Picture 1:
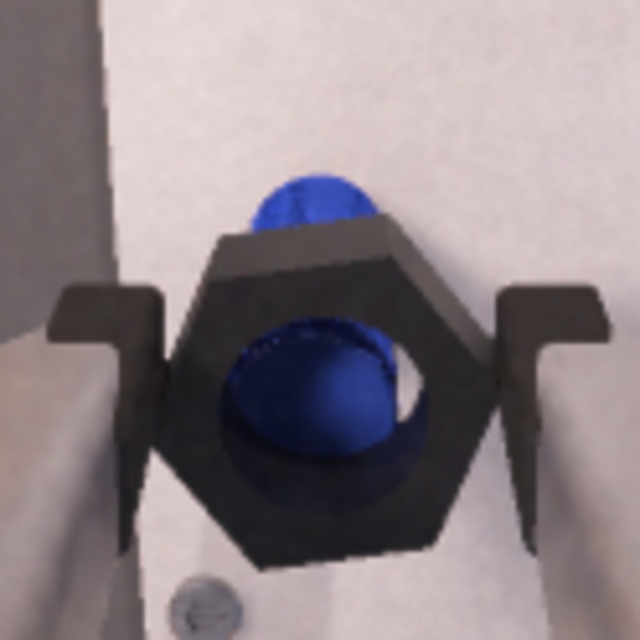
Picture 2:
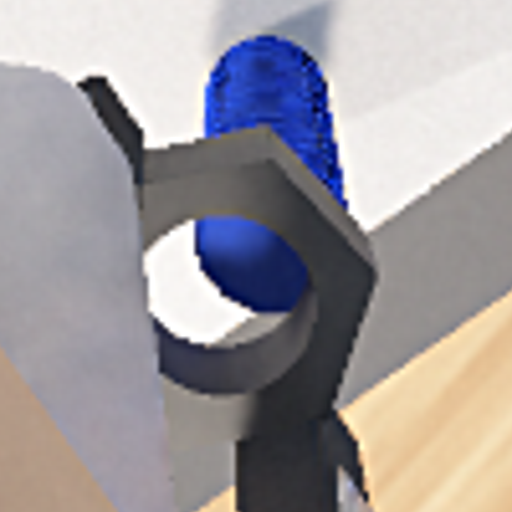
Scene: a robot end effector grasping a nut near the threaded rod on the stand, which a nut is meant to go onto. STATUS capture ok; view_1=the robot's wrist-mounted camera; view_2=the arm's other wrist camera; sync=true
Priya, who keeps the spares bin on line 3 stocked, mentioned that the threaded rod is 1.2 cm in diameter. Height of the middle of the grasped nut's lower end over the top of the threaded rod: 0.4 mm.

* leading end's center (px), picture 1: (324, 364)
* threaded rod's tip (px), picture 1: (310, 420)
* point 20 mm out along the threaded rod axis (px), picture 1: (306, 532)
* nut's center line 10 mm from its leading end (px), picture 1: (323, 416)
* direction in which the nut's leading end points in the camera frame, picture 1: [0.00, -0.13, 0.99]
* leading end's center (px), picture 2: (221, 262)
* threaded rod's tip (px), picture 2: (273, 242)
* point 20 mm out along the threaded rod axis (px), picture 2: (277, 336)
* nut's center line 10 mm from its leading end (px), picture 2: (222, 305)
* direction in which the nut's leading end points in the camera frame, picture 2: [0.00, -0.13, 0.99]
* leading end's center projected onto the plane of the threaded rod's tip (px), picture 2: (221, 260)
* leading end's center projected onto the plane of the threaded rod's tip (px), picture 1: (325, 362)

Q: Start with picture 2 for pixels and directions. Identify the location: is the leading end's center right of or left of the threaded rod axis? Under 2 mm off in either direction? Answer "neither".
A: left

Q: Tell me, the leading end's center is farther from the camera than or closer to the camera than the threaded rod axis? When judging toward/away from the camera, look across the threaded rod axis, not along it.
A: farther

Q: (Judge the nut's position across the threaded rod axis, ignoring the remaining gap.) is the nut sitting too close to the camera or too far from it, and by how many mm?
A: too far from the camera, 1.4 mm

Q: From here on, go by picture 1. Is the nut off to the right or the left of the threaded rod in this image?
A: The right

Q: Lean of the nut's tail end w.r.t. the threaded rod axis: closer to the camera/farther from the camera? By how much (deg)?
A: farther, 1°
